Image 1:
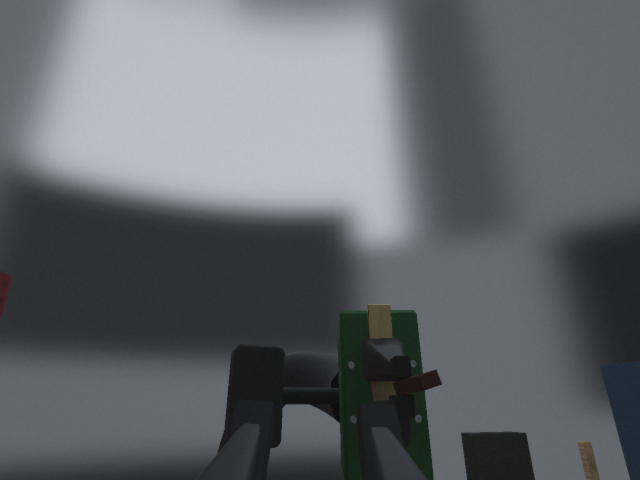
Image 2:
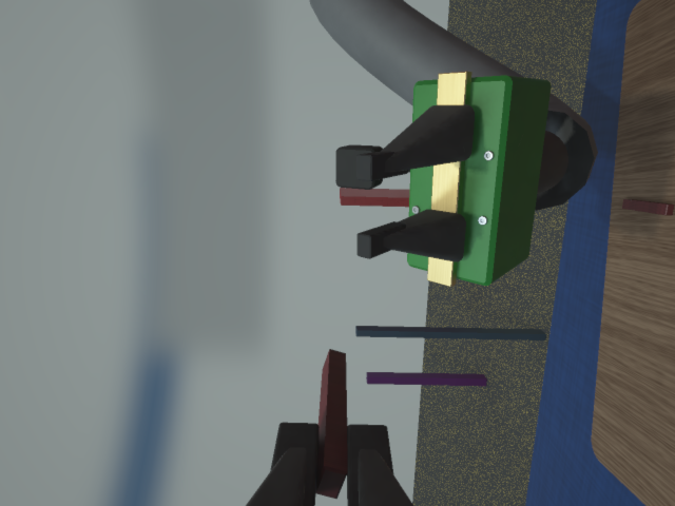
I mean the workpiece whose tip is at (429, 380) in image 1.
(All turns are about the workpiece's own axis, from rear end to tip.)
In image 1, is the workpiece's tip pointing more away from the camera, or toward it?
toward
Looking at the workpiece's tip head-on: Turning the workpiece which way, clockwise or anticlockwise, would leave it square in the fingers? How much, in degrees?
clockwise, 16°
